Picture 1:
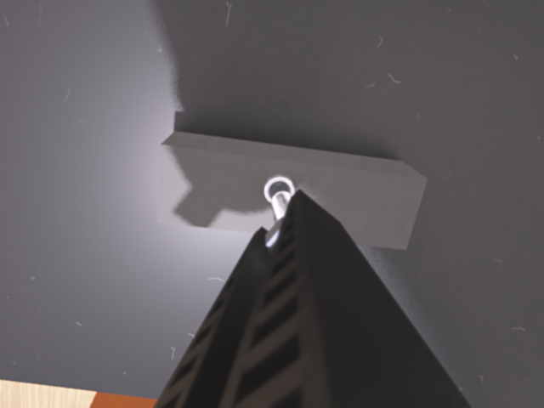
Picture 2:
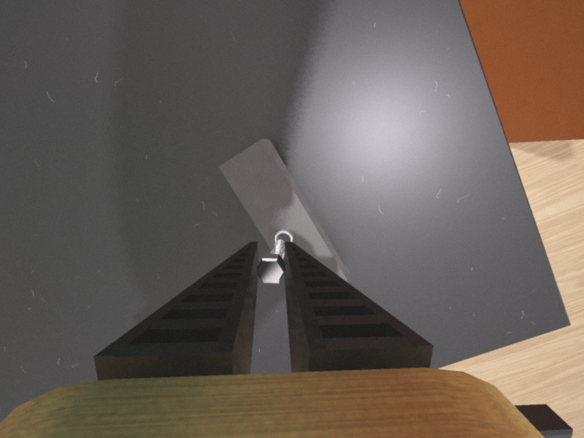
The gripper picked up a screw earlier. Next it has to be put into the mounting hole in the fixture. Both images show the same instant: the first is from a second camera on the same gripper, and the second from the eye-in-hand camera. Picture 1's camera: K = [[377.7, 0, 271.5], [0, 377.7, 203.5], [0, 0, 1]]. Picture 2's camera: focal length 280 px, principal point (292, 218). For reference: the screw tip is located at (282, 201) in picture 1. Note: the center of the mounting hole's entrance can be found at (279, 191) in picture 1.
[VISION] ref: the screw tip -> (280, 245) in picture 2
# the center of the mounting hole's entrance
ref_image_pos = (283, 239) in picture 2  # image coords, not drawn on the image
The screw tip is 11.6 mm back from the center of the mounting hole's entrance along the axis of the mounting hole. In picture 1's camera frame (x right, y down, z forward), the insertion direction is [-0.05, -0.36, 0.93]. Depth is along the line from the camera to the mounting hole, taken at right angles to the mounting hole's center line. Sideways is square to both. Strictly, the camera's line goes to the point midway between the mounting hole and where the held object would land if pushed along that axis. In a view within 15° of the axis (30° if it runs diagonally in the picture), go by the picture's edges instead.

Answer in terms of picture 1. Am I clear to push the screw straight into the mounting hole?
Yes. It's lined up and straight, so guide it straight in.
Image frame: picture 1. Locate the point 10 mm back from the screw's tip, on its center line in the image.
(284, 211)
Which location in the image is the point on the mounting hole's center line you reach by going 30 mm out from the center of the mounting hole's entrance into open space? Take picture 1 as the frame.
(285, 222)
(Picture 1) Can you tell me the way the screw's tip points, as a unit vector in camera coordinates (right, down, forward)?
[-0.05, -0.36, 0.93]
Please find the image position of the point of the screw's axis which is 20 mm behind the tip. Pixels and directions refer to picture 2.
(275, 258)
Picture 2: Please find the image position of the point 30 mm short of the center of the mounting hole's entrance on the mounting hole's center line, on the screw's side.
(276, 257)
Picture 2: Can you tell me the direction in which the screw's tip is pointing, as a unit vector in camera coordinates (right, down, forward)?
[0.09, -0.23, 0.97]
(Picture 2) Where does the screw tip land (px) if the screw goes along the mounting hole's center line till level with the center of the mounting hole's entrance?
(282, 239)
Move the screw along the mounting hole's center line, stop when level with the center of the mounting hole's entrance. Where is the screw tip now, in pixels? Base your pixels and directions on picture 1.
(280, 190)
